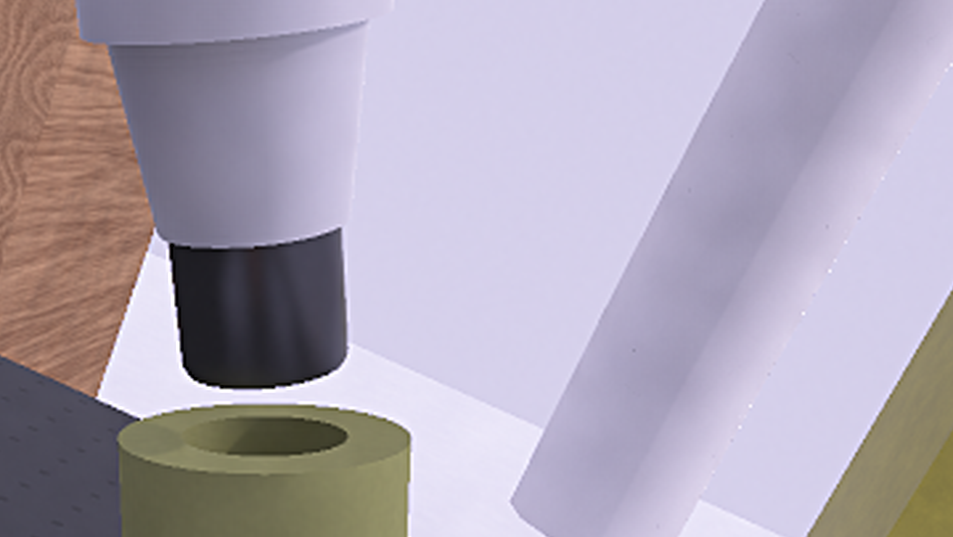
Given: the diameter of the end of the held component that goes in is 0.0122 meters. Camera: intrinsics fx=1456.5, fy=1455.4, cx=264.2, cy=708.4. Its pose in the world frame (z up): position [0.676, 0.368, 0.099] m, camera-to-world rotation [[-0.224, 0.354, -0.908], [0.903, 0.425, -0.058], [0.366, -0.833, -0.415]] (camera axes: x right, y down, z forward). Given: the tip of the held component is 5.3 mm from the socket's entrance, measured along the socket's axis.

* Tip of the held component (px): x=265, y=363
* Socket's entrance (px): x=264, y=435
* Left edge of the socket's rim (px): x=181, y=435
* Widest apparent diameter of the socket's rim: 167 px
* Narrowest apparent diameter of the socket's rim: 40 px
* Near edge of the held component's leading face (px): x=266, y=389
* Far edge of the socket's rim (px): x=264, y=416
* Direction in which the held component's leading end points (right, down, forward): [0.08, 0.85, 0.51]
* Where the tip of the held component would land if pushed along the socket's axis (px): x=265, y=435
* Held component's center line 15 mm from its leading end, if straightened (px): x=265, y=143

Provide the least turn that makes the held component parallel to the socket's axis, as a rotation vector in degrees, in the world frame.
[-3, -7, -3]

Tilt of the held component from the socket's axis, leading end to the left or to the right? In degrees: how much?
5° right

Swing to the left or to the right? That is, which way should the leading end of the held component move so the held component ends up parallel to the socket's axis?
Left

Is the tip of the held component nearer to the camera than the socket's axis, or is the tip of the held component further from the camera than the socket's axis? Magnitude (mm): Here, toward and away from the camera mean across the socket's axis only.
0.1 mm further

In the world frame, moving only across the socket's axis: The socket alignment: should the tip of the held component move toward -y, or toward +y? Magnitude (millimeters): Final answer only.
0.1 mm -y

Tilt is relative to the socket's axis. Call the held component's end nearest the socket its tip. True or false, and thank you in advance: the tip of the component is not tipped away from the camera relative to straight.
False

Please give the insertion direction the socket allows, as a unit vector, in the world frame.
[-0.05, 0.36, -0.93]
